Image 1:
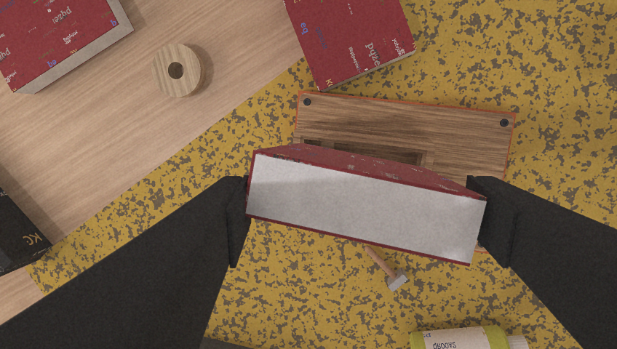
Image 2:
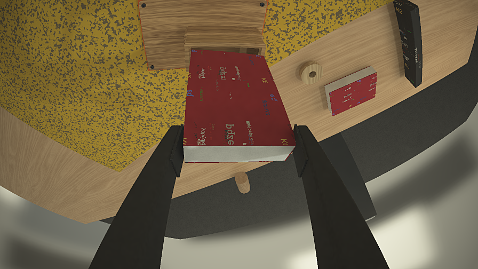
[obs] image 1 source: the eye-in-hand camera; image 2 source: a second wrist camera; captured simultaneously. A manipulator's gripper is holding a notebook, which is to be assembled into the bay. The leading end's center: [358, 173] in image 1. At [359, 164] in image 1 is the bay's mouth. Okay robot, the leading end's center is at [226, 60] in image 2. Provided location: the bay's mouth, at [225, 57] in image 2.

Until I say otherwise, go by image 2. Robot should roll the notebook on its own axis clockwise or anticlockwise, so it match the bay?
anticlockwise

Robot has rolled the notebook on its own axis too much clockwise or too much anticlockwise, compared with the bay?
clockwise

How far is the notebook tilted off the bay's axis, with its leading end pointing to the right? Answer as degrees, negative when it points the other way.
1

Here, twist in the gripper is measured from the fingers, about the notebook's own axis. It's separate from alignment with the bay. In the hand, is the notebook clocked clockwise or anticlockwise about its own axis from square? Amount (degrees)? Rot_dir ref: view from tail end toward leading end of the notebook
Clockwise, 11°

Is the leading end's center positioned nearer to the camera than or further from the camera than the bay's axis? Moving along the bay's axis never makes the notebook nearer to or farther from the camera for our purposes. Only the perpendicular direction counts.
Nearer

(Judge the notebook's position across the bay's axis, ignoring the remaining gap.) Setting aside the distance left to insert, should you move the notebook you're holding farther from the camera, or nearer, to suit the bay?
Farther

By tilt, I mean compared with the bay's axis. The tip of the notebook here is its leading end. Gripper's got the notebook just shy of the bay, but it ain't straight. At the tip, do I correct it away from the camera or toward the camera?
Away

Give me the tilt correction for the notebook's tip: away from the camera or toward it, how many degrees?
Away from the camera, 2°

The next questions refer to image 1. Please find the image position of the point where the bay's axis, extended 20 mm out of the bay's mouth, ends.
[359, 168]

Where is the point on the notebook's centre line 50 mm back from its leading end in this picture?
[358, 185]

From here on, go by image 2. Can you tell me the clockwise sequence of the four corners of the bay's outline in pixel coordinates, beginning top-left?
[190, 48], [259, 49], [256, 66], [191, 66]

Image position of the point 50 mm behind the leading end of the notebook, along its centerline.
[232, 99]

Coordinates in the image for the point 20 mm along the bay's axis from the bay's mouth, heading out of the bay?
[227, 68]

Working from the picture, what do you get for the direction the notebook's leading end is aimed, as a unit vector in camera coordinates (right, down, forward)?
[-0.12, -0.80, 0.58]

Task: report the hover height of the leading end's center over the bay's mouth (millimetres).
12.3 mm

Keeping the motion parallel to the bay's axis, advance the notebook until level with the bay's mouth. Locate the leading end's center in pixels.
[225, 54]

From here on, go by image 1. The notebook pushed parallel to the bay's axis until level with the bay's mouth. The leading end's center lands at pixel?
[358, 169]
